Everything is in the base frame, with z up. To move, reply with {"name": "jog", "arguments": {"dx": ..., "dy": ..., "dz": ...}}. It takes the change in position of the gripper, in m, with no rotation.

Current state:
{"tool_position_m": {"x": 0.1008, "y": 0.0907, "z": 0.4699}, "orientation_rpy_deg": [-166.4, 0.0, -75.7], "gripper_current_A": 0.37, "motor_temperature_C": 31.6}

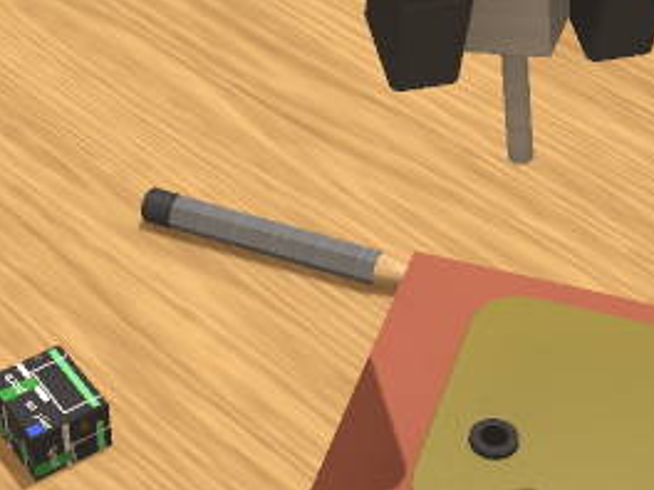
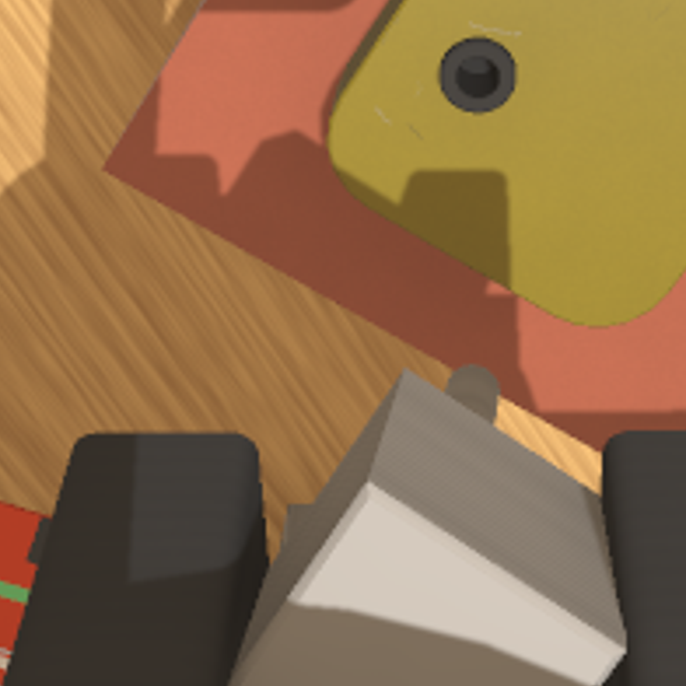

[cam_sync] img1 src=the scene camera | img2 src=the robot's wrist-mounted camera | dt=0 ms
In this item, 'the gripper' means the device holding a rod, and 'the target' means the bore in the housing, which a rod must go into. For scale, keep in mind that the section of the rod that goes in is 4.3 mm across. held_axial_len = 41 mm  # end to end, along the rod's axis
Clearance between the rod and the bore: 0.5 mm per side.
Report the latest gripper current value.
0.37 A
